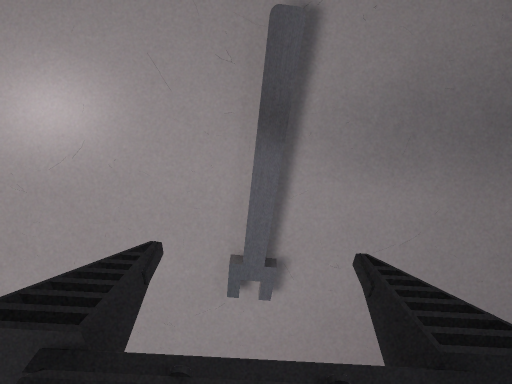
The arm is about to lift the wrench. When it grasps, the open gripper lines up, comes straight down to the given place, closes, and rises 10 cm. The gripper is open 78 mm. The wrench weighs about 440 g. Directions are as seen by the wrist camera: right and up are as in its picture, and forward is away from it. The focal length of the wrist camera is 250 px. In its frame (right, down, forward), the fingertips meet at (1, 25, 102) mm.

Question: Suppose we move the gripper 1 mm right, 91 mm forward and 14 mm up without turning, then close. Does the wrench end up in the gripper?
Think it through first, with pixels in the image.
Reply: Open fingertips: (208, 203) and (308, 209)
Their height above the table: 8 mm
Way in: clear.
The fingers overlap it by 4 mm from their tips.
Width at the pads: 19 mm
Once gripped, the pads press on it head-on.
Weight: about 440 g
Center of mass: (261, 204), 1 mm horizontally from the middle of where it's gripped
The pads can hold that.
Answer: Yes.
